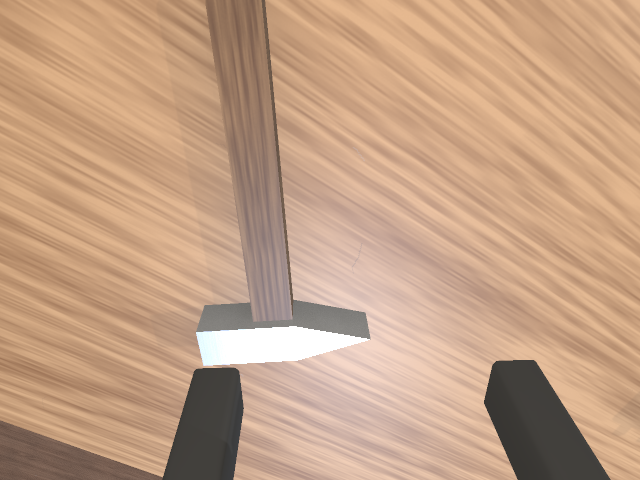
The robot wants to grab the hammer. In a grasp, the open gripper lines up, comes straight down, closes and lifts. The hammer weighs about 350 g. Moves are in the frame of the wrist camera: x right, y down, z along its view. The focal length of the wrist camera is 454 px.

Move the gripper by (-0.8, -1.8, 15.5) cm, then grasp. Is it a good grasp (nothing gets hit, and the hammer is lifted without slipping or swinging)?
No

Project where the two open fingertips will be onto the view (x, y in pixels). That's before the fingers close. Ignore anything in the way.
(278, 257) and (364, 256)

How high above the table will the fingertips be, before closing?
0.5 cm

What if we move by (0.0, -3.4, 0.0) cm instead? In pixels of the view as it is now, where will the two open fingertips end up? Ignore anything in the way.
(242, 204) and (485, 200)
